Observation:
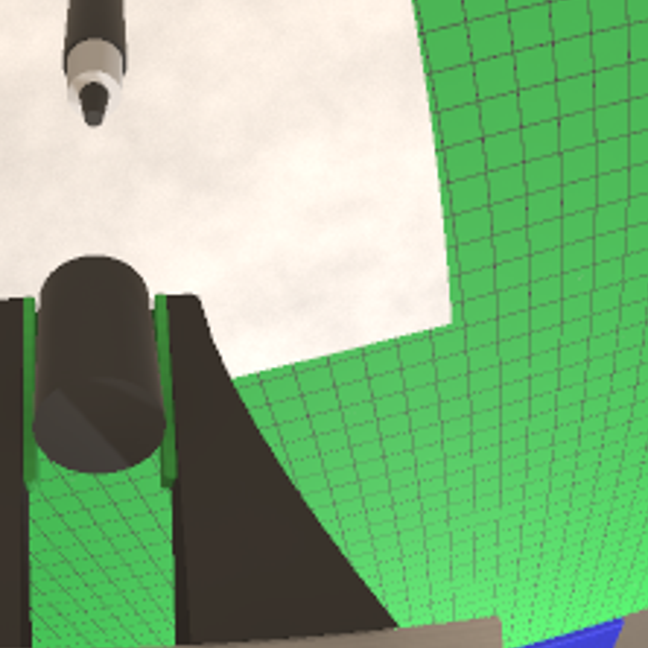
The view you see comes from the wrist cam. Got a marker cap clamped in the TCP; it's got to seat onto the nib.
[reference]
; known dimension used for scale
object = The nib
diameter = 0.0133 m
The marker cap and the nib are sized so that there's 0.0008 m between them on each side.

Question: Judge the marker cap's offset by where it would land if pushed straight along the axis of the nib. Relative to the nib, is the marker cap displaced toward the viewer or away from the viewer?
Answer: Away from the viewer

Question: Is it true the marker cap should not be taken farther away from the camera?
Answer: Yes

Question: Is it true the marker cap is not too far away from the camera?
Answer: No

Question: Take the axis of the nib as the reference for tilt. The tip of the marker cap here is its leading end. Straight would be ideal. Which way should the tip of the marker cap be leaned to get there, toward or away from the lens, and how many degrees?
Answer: Toward the lens, 7°

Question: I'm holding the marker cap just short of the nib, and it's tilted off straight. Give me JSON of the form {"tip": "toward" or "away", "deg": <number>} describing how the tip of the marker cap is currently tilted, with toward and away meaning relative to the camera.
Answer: {"tip": "away", "deg": 7}

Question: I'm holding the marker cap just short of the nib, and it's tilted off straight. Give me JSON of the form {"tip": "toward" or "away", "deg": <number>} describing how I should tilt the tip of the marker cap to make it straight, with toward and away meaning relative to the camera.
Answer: {"tip": "toward", "deg": 7}

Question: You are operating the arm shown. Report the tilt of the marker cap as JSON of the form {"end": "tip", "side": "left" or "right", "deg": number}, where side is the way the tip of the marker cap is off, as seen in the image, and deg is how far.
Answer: {"end": "tip", "side": "left", "deg": 2}

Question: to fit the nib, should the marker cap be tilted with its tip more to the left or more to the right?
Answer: right
